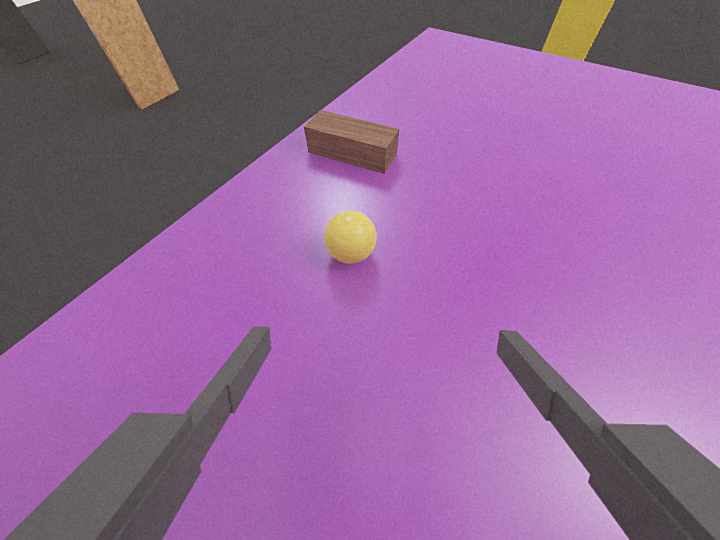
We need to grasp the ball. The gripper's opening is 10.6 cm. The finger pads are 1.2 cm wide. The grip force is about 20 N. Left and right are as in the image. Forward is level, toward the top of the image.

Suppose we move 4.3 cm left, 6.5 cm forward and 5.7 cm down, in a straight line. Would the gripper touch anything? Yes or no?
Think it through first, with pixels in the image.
Path of the gripper's tip: [383, 339] to [318, 283]
Height above the table: 8.8 cm to 3.1 cm
Nothing is in the way.
Answer: No

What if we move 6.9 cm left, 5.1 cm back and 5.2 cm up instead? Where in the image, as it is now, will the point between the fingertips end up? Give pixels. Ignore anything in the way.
[111, 464]

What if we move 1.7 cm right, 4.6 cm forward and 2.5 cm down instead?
[405, 283]

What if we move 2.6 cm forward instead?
[380, 291]

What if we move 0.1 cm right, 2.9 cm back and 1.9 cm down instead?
[386, 414]

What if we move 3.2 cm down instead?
[380, 361]

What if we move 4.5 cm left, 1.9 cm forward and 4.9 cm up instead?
[265, 243]

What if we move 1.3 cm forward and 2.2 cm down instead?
[380, 332]

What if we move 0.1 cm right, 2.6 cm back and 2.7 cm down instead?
[383, 410]
